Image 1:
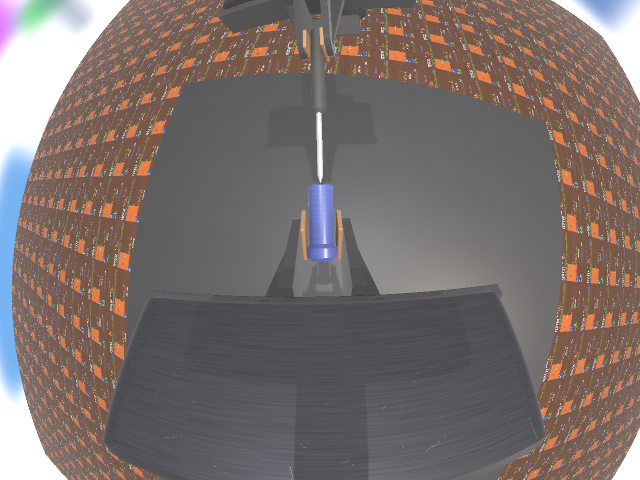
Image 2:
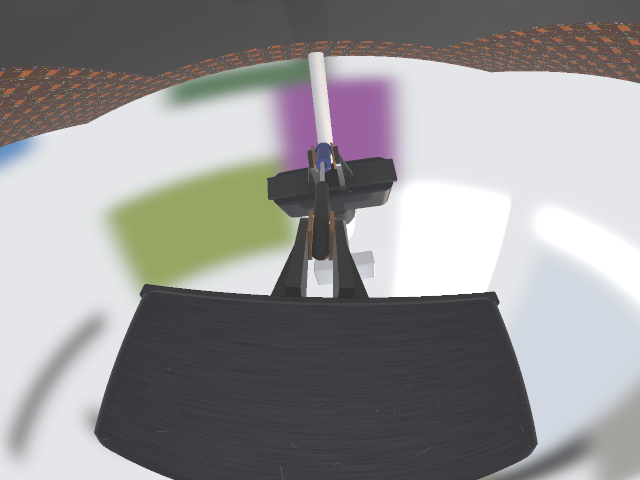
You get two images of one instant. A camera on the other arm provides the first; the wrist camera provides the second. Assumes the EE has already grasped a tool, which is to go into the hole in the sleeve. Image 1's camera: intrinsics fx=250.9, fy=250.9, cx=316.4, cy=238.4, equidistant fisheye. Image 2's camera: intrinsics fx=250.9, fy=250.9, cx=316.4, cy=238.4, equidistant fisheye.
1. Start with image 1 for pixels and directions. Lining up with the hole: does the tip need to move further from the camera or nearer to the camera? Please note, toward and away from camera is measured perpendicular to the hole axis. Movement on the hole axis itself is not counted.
nearer

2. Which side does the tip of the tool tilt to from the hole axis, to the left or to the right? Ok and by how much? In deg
0 degrees

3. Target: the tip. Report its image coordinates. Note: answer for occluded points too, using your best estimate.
(320, 182)

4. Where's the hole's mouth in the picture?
(320, 185)

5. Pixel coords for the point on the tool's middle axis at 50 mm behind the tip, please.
(318, 94)

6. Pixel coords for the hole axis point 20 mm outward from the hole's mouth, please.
(319, 146)

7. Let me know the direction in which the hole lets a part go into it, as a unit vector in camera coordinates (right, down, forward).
[0.02, 1.00, 0.06]

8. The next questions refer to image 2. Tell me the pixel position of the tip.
(322, 161)

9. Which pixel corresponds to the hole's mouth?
(323, 165)

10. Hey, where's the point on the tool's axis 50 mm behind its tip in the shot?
(321, 195)

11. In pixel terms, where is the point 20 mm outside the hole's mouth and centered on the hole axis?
(323, 176)

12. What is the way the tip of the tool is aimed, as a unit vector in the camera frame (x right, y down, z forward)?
[0.03, -0.65, 0.76]

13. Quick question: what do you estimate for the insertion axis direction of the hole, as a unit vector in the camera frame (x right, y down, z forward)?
[0.03, -0.65, 0.76]

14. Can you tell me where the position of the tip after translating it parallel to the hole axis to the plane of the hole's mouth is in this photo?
(322, 160)

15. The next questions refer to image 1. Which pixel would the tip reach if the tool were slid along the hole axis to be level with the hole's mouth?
(320, 187)
